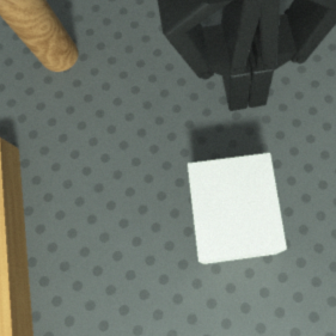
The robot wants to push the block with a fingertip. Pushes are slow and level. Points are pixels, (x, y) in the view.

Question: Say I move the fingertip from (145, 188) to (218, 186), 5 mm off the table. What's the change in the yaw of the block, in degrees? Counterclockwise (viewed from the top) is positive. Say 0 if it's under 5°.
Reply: -33
